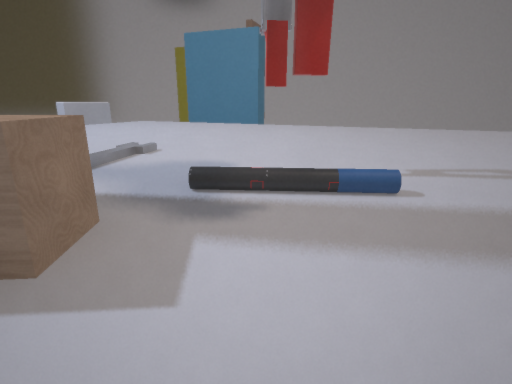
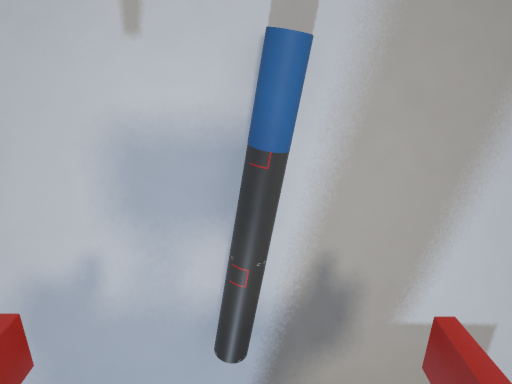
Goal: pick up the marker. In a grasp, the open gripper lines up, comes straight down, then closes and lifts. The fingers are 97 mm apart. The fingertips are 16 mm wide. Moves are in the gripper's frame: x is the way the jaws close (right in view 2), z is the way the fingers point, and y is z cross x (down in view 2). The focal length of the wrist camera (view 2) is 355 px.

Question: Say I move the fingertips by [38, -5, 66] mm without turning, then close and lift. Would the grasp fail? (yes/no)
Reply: no

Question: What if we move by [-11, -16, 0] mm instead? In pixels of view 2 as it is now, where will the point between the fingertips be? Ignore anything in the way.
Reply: [178, 284]
